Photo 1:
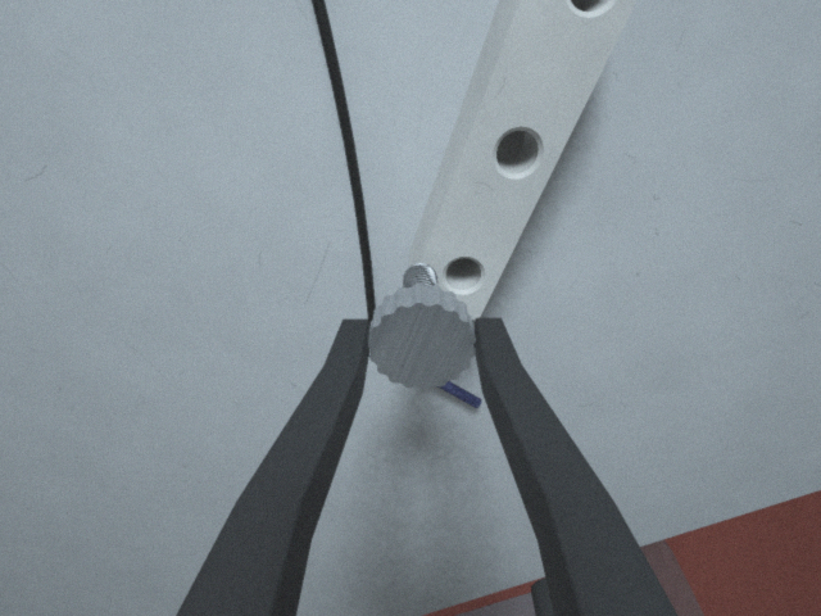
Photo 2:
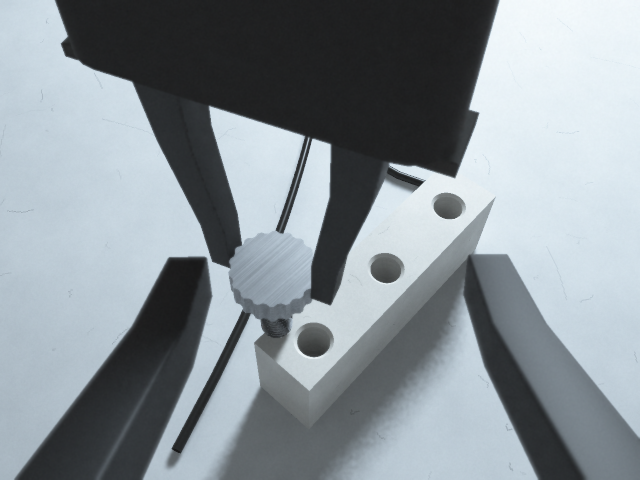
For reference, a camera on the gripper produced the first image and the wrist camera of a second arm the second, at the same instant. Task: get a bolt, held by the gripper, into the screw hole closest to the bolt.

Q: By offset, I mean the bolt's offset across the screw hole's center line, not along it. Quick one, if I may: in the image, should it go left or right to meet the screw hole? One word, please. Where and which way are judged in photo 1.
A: right
